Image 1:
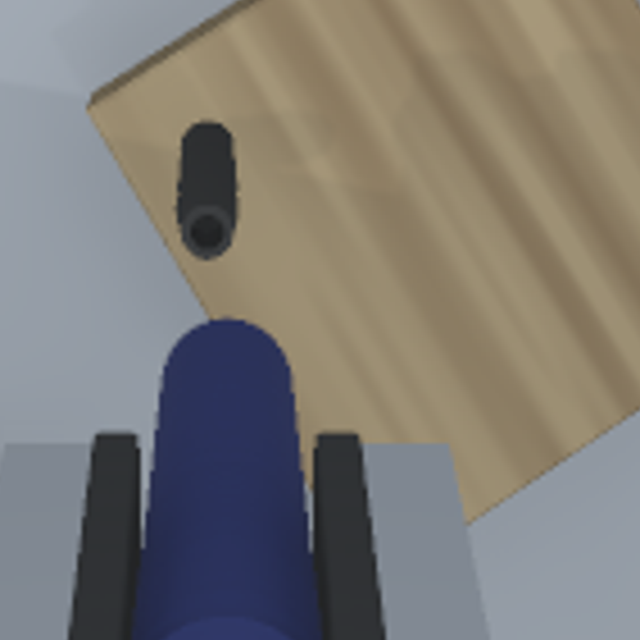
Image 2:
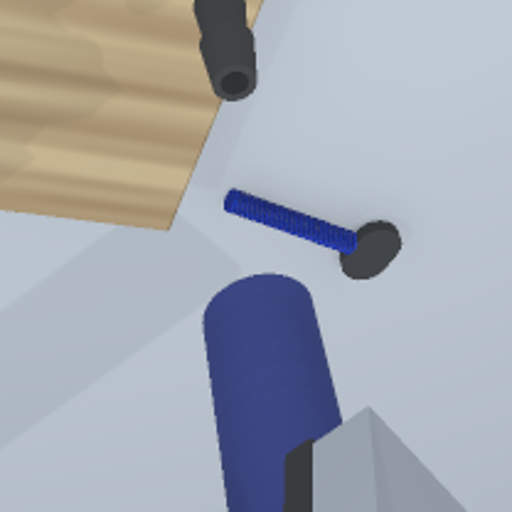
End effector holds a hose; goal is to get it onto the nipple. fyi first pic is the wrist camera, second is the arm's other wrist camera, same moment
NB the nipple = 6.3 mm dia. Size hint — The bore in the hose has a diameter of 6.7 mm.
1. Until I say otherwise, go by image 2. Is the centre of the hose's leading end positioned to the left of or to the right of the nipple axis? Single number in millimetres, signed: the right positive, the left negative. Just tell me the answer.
-1.8
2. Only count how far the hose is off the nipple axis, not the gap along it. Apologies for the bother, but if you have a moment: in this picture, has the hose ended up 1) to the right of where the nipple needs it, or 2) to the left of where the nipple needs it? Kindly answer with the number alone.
2
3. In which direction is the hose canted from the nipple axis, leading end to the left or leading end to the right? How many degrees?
left, 1°
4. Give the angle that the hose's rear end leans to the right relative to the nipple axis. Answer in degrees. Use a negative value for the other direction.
1
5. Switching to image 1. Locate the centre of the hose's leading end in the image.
(226, 385)
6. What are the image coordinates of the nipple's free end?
(207, 232)
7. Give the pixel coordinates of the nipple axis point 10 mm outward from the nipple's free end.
(207, 271)
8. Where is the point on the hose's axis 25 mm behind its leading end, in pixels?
(226, 603)
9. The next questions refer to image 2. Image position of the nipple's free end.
(234, 83)
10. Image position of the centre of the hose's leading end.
(257, 311)
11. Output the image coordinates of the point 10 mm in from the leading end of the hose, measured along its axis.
(278, 421)
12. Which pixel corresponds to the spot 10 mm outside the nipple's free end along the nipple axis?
(247, 148)
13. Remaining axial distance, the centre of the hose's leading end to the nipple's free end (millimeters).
29.1 mm
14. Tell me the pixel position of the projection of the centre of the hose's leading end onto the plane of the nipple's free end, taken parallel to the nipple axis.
(218, 84)
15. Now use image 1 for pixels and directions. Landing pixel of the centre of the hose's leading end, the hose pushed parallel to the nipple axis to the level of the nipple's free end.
(222, 245)
